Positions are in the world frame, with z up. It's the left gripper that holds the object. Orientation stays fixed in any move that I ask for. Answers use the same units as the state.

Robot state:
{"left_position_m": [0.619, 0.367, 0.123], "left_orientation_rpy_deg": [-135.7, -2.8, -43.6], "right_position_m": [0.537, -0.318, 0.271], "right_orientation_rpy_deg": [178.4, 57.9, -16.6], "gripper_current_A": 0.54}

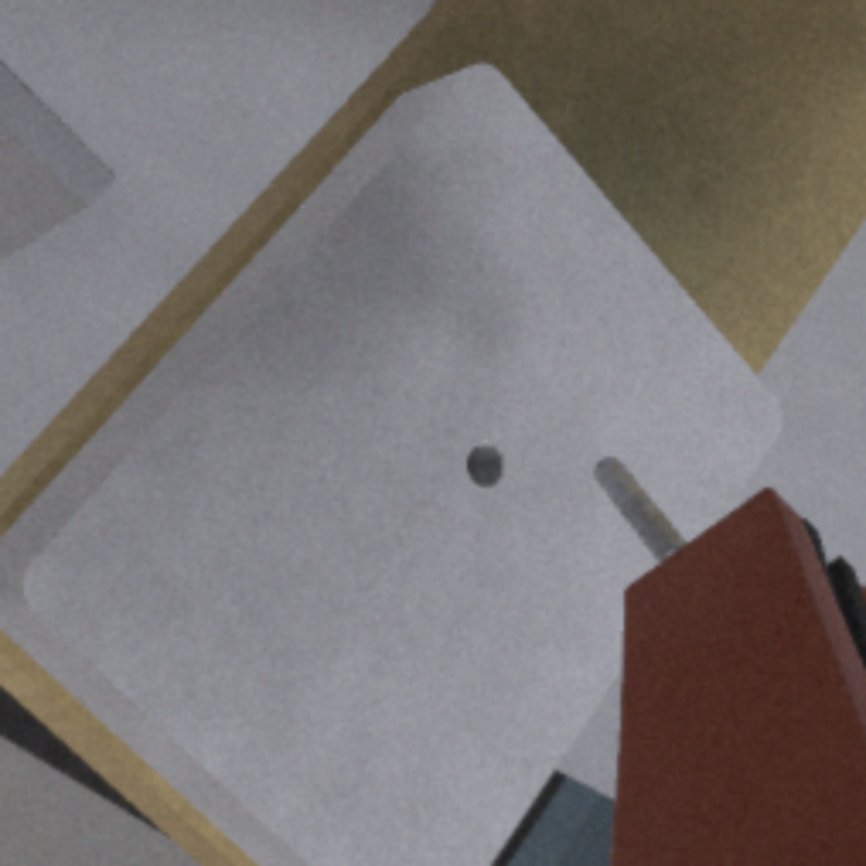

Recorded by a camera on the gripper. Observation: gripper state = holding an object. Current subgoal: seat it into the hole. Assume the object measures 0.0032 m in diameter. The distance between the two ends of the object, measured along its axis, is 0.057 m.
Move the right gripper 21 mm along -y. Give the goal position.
[0.537, -0.339, 0.271]
